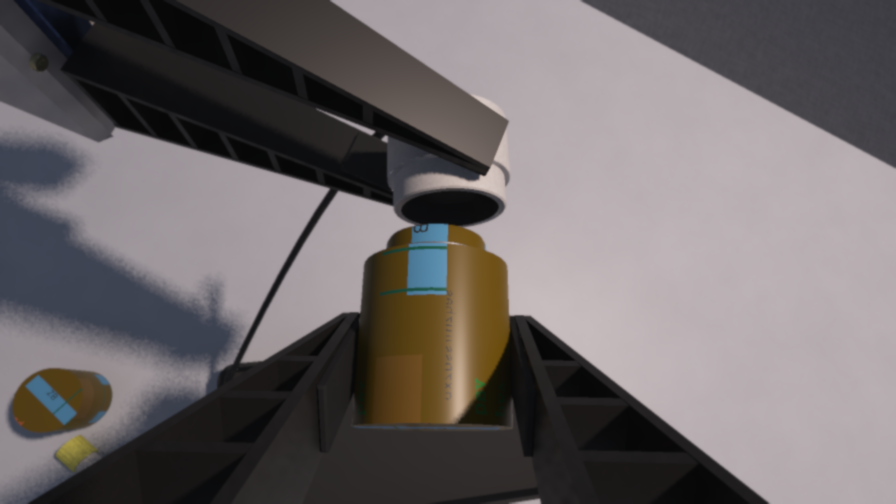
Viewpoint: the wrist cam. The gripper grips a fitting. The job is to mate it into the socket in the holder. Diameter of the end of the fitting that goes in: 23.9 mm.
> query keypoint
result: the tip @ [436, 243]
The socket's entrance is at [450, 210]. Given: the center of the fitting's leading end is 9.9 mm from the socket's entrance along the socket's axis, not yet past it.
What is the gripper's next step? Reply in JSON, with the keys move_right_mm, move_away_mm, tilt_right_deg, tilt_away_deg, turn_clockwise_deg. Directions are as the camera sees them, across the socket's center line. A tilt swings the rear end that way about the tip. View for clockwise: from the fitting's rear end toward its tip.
{"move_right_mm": 3.6, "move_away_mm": 3.6, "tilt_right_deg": 2, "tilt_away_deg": 5, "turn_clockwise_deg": 0}
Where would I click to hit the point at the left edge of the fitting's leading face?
[389, 243]
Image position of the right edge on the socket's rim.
[498, 208]
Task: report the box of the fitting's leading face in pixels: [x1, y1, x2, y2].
[389, 224, 483, 260]
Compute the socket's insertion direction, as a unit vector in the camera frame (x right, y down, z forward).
[-0.03, -0.96, 0.29]
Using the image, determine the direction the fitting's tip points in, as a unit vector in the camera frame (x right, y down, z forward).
[0.01, -0.93, 0.37]
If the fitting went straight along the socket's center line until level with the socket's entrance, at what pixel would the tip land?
[435, 205]
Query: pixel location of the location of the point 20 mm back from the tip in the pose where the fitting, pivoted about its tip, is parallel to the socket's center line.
[438, 326]
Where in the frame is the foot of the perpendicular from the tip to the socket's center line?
[451, 247]
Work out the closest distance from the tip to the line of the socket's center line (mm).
5.1
